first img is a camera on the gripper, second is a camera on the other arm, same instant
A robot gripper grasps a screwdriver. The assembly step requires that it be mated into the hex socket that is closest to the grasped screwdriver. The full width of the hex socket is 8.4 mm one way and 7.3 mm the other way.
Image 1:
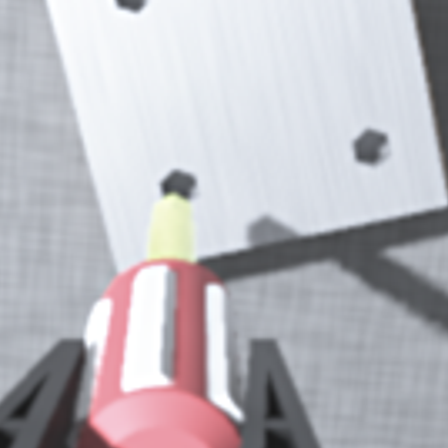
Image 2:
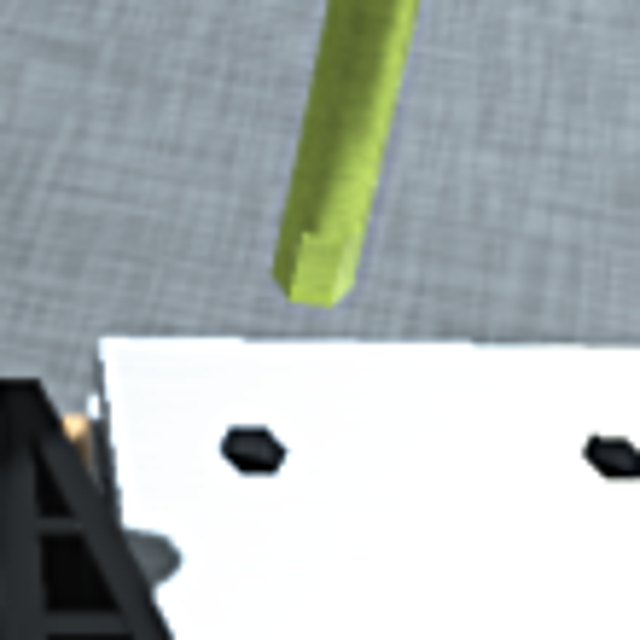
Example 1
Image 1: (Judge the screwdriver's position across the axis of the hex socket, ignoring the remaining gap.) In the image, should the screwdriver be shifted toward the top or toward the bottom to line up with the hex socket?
Toward the bottom
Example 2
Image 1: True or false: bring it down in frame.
True
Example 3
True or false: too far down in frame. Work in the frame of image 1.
False
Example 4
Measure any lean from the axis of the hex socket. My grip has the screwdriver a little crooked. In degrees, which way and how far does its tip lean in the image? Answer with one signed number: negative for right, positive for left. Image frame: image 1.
2°
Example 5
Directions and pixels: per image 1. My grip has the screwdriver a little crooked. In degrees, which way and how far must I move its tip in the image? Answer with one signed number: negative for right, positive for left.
-2°
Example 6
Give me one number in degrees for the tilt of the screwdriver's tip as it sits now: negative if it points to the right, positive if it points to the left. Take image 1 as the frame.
+2°
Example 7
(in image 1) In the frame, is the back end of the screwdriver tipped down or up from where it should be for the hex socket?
down
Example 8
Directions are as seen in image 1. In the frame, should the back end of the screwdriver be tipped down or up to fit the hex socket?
up
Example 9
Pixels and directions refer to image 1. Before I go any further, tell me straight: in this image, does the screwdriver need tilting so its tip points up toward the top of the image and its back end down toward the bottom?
No
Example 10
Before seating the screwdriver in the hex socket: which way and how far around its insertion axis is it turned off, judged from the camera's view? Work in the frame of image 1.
clockwise 12°
